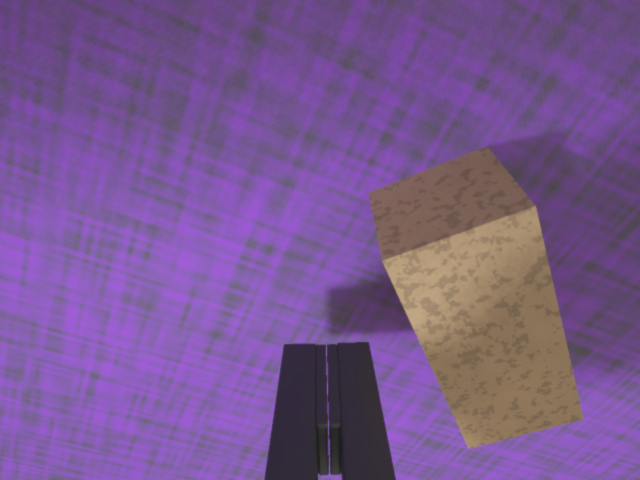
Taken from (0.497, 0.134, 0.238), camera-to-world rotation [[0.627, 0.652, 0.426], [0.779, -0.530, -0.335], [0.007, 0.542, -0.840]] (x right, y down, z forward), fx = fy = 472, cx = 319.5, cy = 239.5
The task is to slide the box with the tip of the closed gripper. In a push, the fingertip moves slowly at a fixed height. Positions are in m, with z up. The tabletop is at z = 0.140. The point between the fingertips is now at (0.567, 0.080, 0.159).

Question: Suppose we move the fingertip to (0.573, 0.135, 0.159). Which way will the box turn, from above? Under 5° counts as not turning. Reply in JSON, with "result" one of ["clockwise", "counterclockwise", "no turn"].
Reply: {"result": "clockwise"}

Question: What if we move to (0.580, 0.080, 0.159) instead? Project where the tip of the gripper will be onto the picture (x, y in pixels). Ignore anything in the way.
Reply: (358, 396)

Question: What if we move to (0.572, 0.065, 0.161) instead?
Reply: (291, 411)

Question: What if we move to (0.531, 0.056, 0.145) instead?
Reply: (162, 290)
